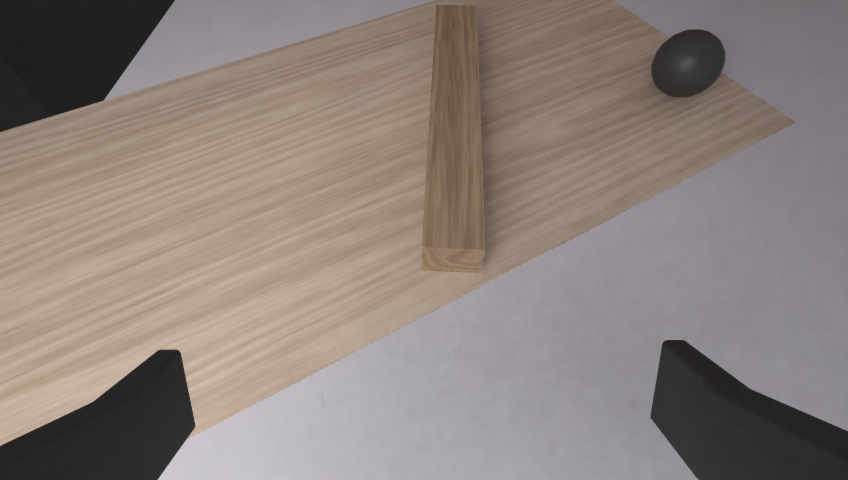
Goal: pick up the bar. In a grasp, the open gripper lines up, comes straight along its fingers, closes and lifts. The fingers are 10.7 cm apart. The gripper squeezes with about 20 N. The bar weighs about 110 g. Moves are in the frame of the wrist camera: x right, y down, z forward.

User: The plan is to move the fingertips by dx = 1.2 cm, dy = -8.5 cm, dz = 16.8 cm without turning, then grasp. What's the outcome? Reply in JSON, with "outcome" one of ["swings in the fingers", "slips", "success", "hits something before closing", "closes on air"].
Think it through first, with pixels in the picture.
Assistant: Open fingertips: (357, 158) and (530, 155)
Their height above the table: 1.8 cm
Way in: clear.
The fingers overlap it by 2.4 cm from their tips.
Width at the pads: 3.4 cm
Once gripped, the pads press on it head-on.
Weight: about 110 g
Center of mass: (454, 114)
The pads can hold that.
Answer: {"outcome": "success"}

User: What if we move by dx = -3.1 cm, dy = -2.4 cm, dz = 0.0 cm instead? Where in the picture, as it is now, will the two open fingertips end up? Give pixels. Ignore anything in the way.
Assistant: (53, 287) and (522, 278)

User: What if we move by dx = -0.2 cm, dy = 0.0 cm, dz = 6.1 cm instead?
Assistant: (273, 332) and (562, 327)

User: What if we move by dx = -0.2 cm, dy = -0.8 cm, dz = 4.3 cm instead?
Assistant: (252, 321) and (578, 315)

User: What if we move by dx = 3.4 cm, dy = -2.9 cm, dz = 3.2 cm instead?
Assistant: (358, 257) and (709, 251)

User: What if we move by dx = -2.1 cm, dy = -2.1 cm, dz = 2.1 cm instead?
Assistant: (153, 288) and (540, 281)

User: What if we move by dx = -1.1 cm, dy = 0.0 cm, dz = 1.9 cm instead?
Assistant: (184, 366) and (577, 358)

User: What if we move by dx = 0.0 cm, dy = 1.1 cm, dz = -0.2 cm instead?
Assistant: (183, 442) and (661, 433)
